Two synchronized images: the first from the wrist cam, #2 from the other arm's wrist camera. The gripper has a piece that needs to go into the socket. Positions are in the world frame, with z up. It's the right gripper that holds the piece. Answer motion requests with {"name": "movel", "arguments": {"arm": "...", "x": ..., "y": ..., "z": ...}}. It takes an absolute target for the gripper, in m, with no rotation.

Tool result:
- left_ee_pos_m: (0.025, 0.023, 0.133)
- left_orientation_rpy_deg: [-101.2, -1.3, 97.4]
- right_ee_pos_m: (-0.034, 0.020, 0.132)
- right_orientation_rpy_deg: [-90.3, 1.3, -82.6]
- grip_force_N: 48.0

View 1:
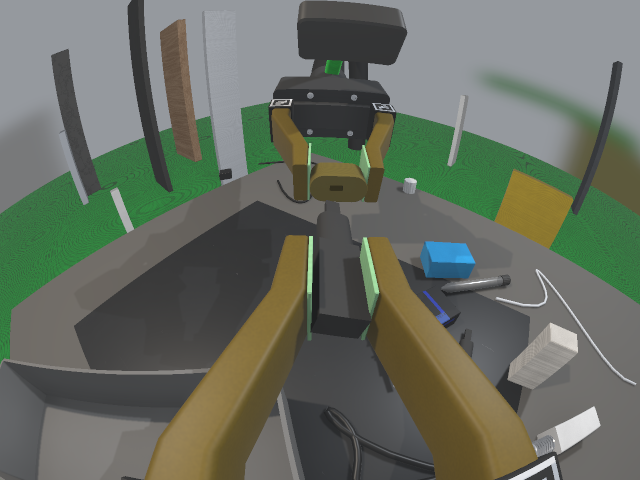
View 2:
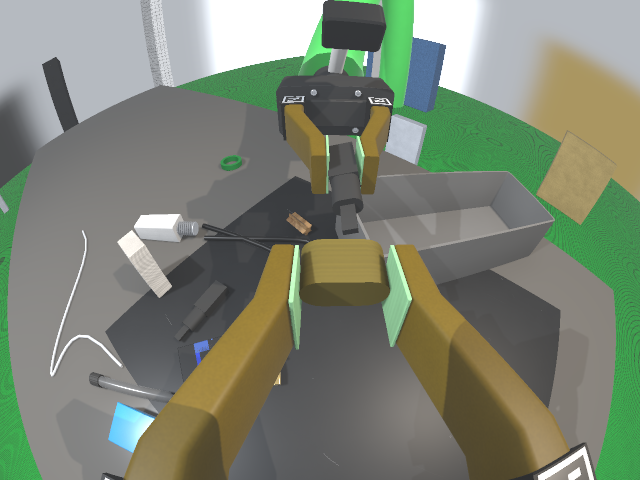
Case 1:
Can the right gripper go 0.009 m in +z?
{"name": "movel", "arguments": {"arm": "right", "x": -0.034, "y": 0.020, "z": 0.141}}
